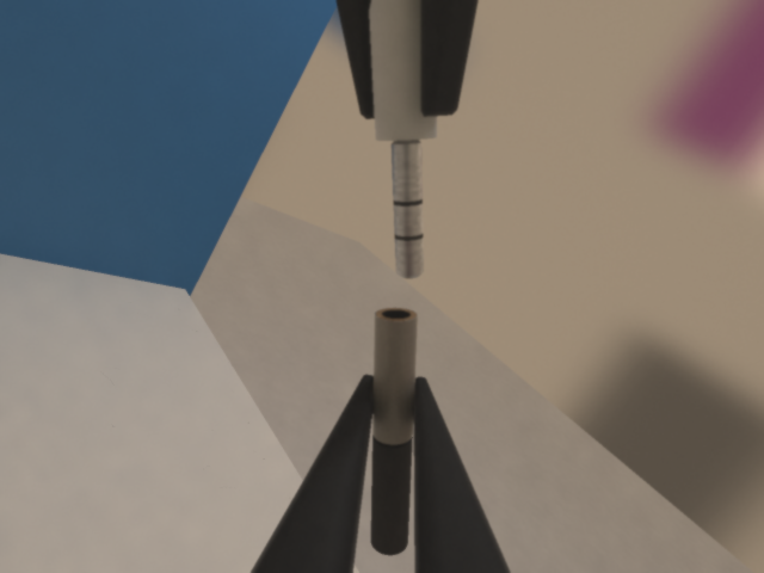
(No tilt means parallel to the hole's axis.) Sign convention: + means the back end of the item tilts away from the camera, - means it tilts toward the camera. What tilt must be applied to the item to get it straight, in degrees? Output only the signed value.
+5.0
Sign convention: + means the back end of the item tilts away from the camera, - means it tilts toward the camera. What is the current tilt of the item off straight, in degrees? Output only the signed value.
-5.0
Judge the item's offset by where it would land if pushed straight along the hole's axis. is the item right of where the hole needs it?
yes
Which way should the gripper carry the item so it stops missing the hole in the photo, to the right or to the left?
It should carry it to the left.
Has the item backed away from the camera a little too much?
Yes
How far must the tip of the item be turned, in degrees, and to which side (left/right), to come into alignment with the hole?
3.6 degrees, left
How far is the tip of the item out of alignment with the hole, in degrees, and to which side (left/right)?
3.6 degrees, right
